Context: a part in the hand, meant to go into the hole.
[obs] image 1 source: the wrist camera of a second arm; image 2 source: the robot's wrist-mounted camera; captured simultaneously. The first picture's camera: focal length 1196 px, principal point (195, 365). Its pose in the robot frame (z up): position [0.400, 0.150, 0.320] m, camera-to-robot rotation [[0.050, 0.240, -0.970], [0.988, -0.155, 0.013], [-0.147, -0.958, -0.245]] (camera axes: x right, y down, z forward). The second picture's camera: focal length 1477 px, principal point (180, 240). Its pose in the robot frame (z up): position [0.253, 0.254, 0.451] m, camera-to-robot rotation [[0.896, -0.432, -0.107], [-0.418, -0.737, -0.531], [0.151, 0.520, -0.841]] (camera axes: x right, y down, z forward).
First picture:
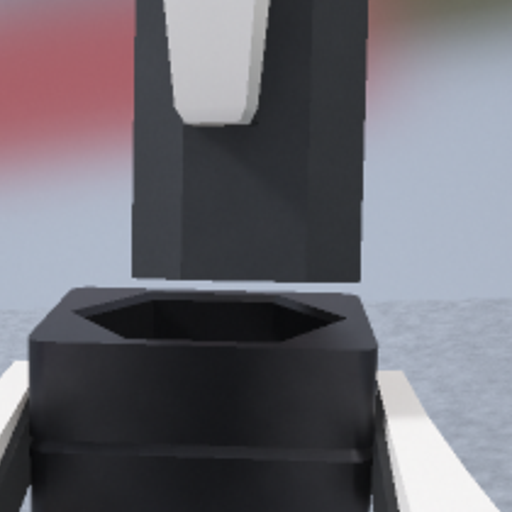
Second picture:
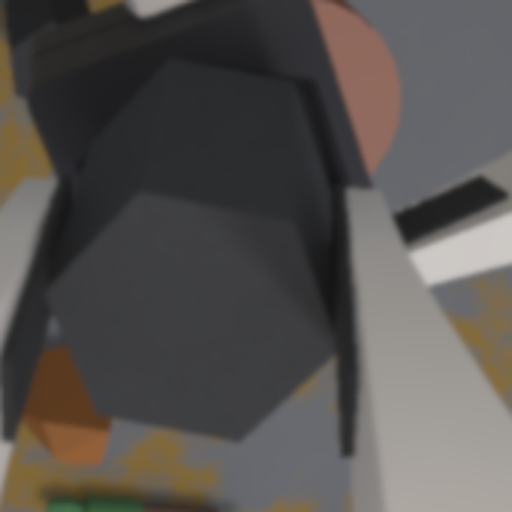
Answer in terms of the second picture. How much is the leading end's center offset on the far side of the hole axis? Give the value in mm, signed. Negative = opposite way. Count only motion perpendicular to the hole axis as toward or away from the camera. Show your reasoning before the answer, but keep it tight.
The second picture: leading end at (210, 168), hole at (218, 188)
The first picture: leading end at (245, 280), hole at (208, 314)
Let g be the gap along the axis, d the offset away from the second picture's camera, and s the offset to the right in the second picture
s ≈ -0.3 mm
In the second picture it looks -2.7 mm out along the axis: 0.38 g + 0.93 d = -2.7
In the first picture it looks 4.7 mm out along the axis: 0.98 g + 0.02 d - 0.2 s = 4.7
Solving: g = 4.8 mm, d = -4.9 mm
Answer: -4.9
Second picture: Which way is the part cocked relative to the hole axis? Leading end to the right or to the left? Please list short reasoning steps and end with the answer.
Leading end at (210, 168)
30 mm back along its center line: (197, 280)
If it were straight, that would be at (238, 265)
The difference has a component of 44.1 px to the left
At about 9.29 px/mm, that's 44.1 / 9.29 = 4.7 mm
Its back end leans asin(4.7 / 30) = 9° that way, so its leading end points to the right
Answer: Right
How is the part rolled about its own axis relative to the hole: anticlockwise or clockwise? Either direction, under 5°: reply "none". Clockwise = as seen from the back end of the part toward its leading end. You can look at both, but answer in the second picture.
none
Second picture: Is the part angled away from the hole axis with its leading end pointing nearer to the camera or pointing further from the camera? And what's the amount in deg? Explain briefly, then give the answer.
Leading end at (210, 168)
30 mm back along its center line: (197, 280)
If it were straight, that would be at (238, 265)
The difference has a component of 4.0 px further from the camera
At about 8.4 px/mm, that's 4.0 / 8.4 = 0.5 mm
Its back end leans asin(0.5 / 30) = 1° that way, so its leading end points nearer to the camera
Answer: 1° nearer
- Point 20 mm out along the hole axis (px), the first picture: (210, 166)
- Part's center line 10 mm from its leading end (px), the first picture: (246, 205)
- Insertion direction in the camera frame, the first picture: [-0.01, 0.97, 0.24]
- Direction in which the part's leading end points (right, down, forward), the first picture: [-0.02, 1.00, 0.08]
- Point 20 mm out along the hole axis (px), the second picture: (236, 249)
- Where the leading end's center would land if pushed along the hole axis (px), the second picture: (207, 154)
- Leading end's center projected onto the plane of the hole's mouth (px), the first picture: (244, 315)
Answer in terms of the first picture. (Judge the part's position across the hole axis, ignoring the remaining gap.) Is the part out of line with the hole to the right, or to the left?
right
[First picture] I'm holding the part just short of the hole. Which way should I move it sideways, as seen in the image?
Left.
